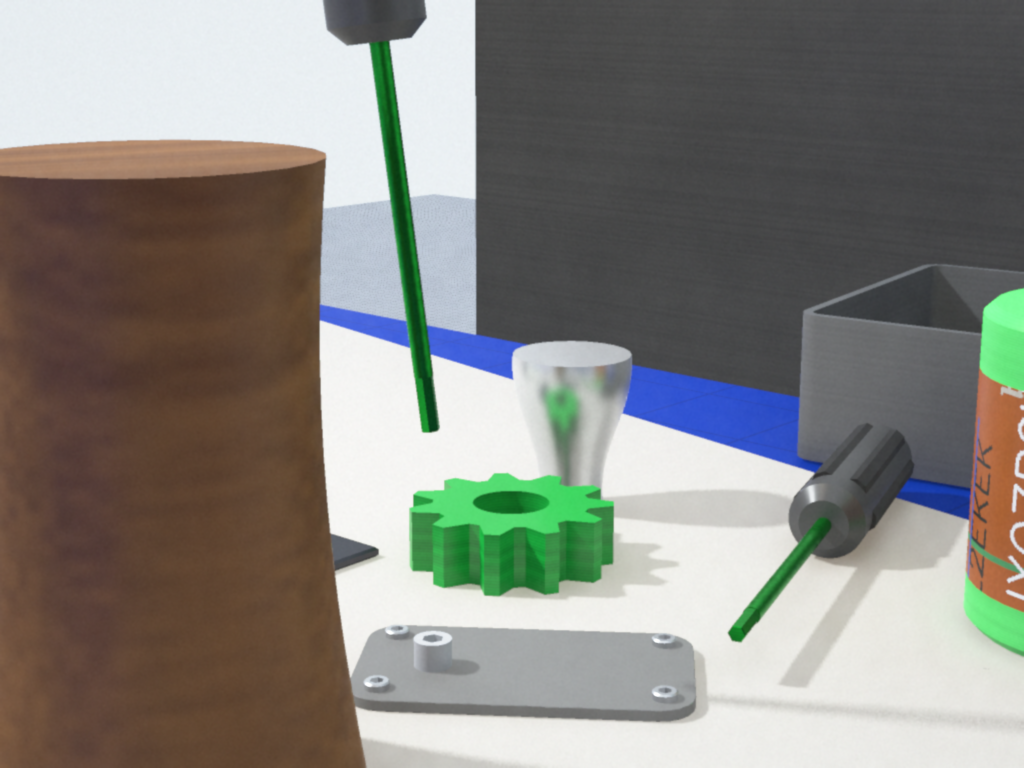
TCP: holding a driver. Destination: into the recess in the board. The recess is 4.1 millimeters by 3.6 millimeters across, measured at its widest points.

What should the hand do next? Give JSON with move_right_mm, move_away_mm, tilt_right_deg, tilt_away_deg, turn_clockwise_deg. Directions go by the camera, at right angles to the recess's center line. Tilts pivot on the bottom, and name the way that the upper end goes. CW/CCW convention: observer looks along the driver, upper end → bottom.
{"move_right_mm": -0.1, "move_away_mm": -0.5, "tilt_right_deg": 7, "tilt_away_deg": -3, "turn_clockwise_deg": -2}

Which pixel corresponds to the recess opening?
(432, 638)

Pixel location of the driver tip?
(431, 431)

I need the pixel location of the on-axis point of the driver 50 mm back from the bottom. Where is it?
(393, 149)

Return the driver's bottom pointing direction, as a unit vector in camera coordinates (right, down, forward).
[0.12, 0.97, 0.20]

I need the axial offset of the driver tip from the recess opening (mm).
39.1 mm

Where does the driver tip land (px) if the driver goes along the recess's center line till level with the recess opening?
(433, 637)
